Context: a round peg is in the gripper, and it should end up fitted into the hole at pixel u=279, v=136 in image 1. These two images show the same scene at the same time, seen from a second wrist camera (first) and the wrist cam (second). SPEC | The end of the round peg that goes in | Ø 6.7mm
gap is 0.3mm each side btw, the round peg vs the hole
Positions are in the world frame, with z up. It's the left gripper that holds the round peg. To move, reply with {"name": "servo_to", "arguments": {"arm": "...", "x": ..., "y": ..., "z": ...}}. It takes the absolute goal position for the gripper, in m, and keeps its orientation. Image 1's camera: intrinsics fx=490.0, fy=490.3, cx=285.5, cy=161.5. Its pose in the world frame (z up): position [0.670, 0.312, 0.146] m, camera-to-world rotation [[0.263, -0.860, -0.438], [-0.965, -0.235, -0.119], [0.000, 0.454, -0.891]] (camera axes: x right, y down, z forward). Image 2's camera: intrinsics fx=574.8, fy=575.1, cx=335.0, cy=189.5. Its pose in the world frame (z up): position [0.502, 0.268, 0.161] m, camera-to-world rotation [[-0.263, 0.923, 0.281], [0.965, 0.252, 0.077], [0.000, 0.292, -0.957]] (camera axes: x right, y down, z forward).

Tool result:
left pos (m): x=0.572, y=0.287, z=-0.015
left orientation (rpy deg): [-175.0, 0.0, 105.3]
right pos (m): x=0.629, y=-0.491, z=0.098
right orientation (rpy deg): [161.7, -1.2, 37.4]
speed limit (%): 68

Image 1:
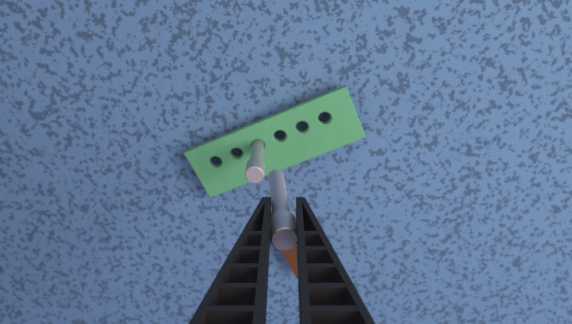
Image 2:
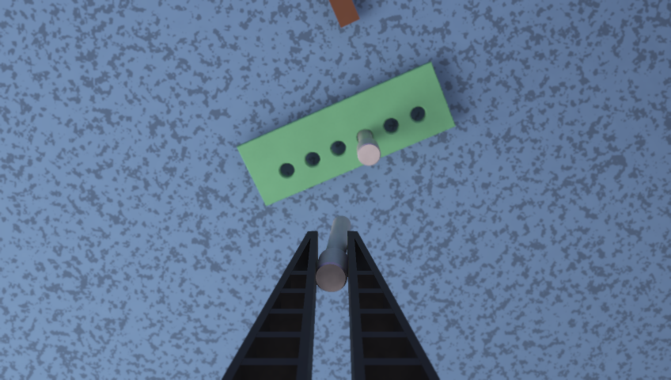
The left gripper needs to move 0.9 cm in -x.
{"name": "servo_to", "arguments": {"arm": "left", "x": 0.563, "y": 0.287, "z": -0.015}}

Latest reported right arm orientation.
[161.7, -1.2, 37.4]
